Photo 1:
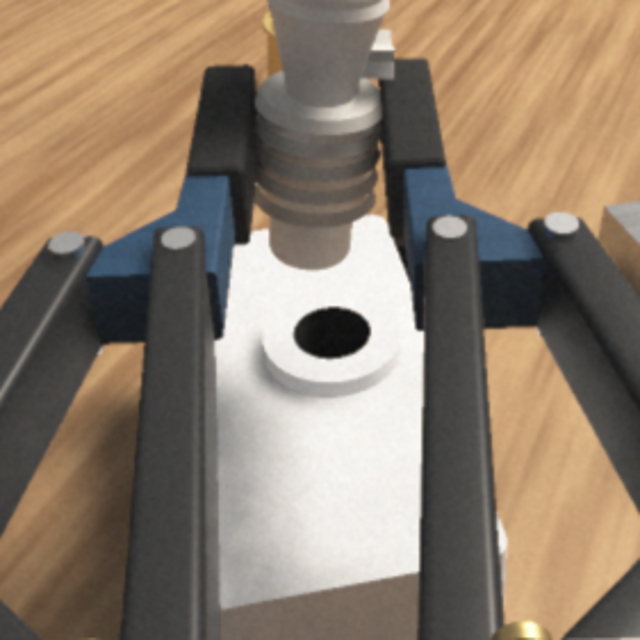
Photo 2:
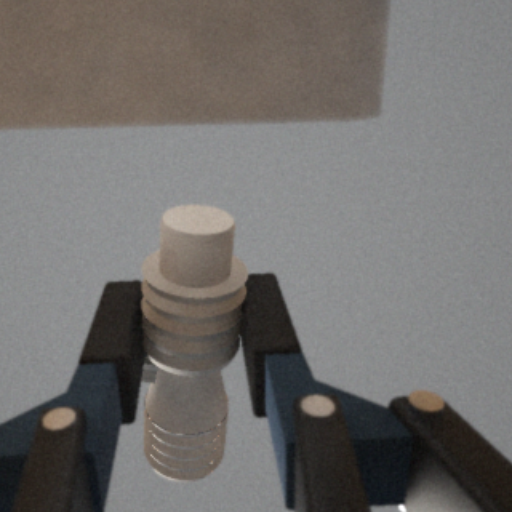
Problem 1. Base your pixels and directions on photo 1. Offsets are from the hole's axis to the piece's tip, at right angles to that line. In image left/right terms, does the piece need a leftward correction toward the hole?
No
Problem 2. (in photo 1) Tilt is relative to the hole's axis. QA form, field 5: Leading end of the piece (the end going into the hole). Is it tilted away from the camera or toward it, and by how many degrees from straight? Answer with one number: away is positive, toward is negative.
-2.3°
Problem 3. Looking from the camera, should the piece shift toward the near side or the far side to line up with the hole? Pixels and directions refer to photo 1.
Far side
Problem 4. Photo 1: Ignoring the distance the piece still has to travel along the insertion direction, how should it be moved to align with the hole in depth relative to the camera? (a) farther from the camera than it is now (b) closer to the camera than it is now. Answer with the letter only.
a
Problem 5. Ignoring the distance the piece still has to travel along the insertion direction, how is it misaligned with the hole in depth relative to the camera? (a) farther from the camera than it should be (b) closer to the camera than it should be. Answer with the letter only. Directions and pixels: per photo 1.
b
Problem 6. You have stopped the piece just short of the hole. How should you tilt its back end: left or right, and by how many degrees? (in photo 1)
Left, 6.4°
